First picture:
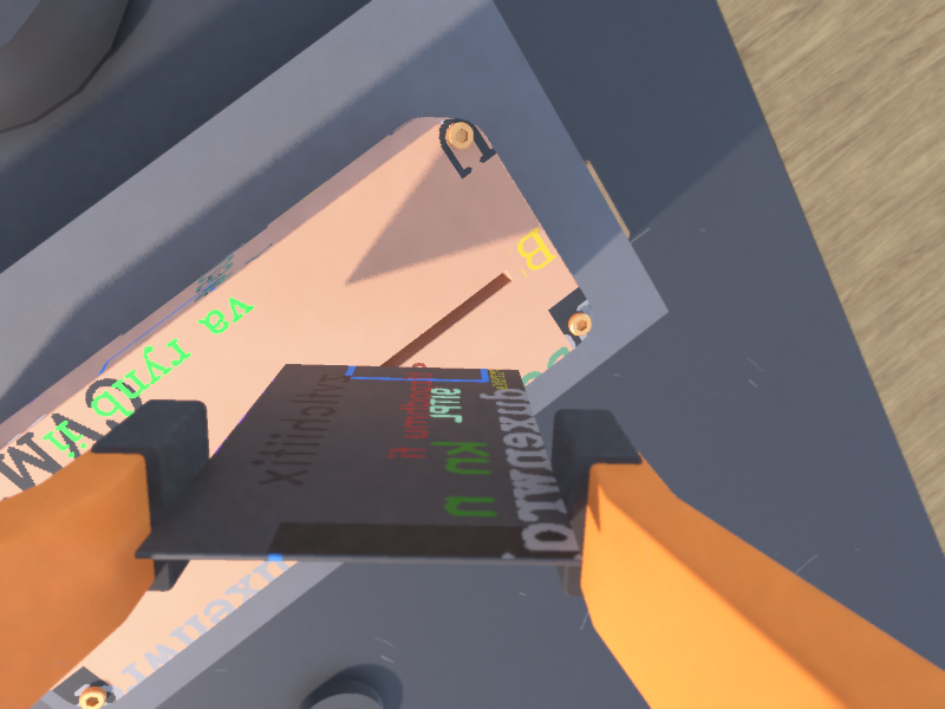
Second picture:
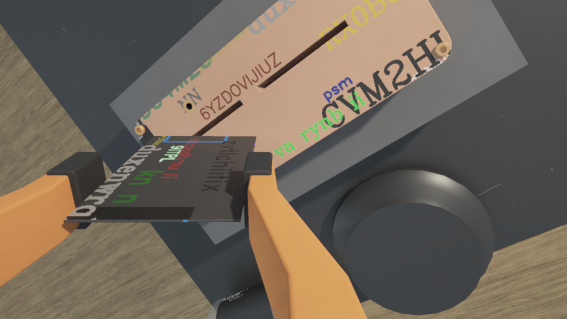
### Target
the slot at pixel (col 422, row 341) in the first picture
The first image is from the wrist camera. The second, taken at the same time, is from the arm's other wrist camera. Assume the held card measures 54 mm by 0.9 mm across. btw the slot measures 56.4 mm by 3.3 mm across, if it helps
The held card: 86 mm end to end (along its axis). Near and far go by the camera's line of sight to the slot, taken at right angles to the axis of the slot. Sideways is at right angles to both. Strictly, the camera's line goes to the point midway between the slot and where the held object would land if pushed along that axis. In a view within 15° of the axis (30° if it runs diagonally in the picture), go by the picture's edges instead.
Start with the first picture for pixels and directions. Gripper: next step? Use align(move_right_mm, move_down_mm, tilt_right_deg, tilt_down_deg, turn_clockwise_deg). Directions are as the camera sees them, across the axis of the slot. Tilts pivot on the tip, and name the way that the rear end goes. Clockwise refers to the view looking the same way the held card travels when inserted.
align(8.9, -0.3, 15, 4, -37)
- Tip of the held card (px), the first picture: (402, 368)
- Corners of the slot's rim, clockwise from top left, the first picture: (331, 403), (505, 270), (512, 280), (339, 412)
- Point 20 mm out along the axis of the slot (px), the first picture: (441, 365)
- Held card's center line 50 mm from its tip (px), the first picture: (385, 448)
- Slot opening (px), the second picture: (205, 129)
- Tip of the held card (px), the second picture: (205, 136)
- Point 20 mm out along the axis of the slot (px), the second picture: (189, 137)
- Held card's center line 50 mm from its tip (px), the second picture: (181, 174)
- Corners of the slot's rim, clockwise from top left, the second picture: (171, 151), (239, 99), (243, 104), (175, 155)
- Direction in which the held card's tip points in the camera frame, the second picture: [-0.01, -0.36, 0.93]
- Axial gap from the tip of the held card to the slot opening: 18.5 mm
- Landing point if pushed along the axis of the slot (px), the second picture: (219, 128)
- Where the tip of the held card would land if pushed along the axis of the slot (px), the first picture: (388, 345)
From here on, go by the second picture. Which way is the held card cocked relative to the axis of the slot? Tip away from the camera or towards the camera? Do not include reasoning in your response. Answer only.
Away
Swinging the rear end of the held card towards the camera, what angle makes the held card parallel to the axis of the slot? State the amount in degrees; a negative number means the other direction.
-12
